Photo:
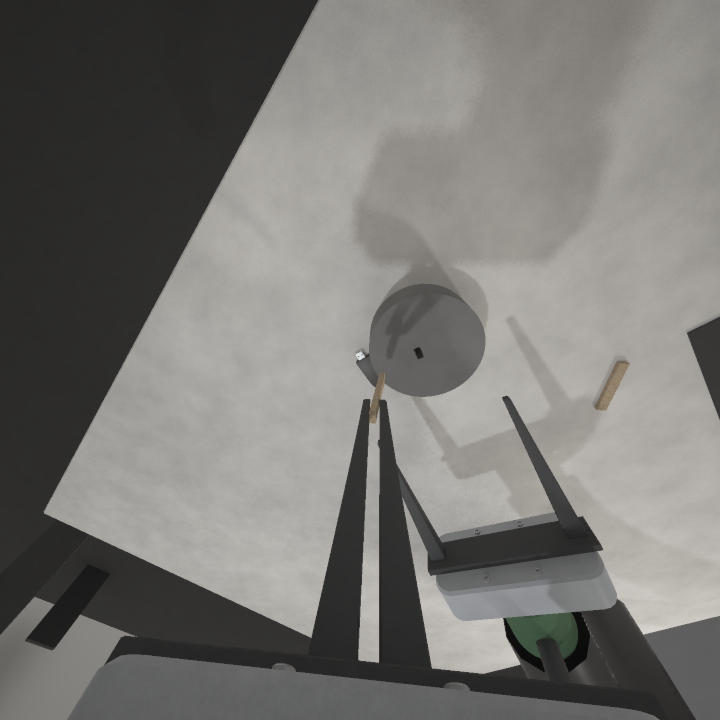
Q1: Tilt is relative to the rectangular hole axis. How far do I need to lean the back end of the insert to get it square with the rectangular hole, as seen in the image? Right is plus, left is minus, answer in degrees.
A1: 6°

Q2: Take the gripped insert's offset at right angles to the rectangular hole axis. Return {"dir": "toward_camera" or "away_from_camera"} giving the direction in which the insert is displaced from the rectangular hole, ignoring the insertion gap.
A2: {"dir": "away_from_camera"}

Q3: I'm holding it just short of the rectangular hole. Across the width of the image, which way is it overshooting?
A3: To the left.

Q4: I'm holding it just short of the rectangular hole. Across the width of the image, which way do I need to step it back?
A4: To the right.

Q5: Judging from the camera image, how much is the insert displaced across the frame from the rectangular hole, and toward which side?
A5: 29.0 mm toward the left

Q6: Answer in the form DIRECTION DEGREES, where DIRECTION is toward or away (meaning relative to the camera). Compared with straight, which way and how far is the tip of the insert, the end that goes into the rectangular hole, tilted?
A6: away 6

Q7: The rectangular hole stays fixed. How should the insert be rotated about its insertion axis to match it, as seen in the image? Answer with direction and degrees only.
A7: counterclockwise 25 degrees

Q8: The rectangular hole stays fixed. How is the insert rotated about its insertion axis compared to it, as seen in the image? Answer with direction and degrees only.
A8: clockwise 25 degrees

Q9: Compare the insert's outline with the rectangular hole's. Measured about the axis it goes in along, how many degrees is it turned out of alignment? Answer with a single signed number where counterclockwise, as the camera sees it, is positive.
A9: -25 degrees
